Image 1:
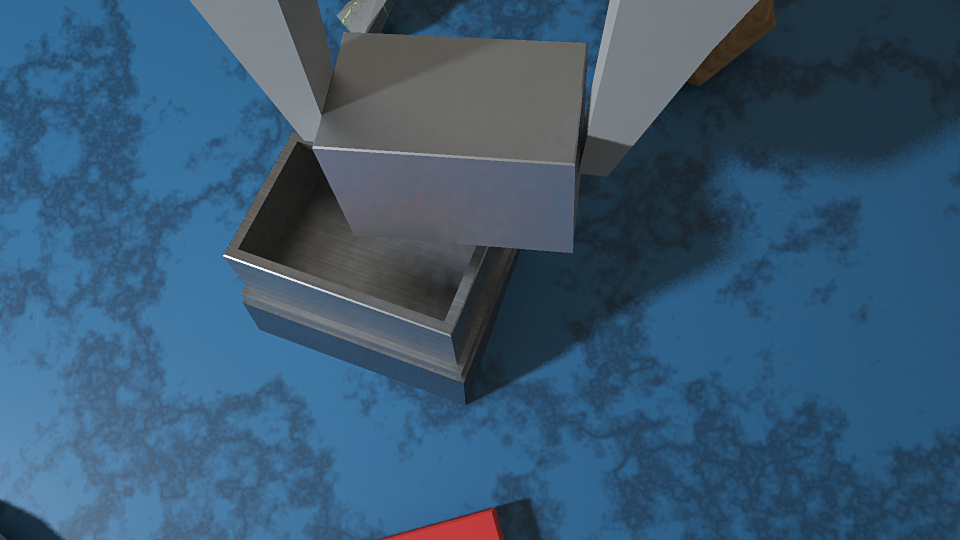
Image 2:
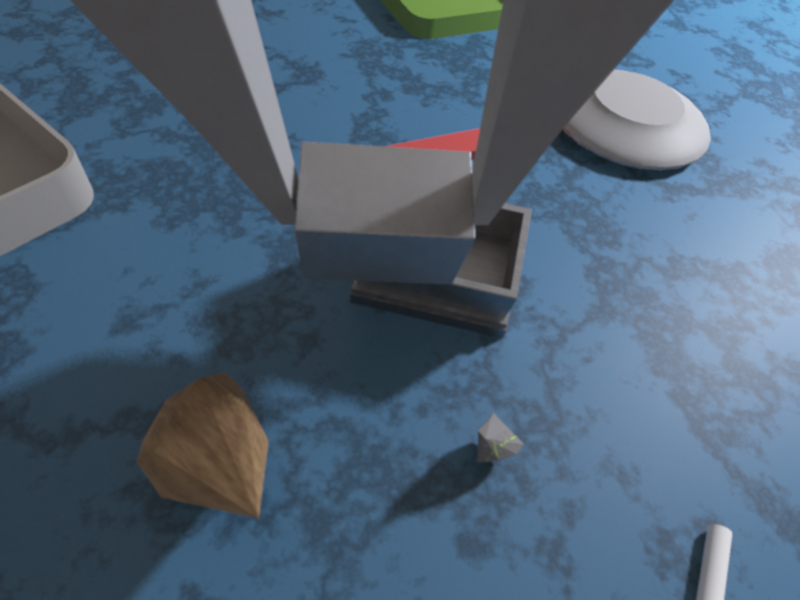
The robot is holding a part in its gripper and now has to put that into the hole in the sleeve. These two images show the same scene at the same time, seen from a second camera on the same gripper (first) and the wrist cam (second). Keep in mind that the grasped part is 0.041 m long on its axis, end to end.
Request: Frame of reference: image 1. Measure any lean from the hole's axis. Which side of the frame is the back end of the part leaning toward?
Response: Left
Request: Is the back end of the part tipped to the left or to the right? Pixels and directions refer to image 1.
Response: left
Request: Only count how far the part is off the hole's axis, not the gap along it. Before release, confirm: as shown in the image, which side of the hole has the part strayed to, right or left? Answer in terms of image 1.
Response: Right
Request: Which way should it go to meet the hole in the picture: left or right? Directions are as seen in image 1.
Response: Left
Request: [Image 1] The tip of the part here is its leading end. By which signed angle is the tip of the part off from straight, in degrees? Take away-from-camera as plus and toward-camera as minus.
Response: -2.6°
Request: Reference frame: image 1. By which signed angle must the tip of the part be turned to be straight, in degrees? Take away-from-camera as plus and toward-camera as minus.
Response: +2.6°
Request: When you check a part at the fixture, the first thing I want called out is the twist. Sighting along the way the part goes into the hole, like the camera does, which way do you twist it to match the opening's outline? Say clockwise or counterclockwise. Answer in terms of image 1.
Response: clockwise
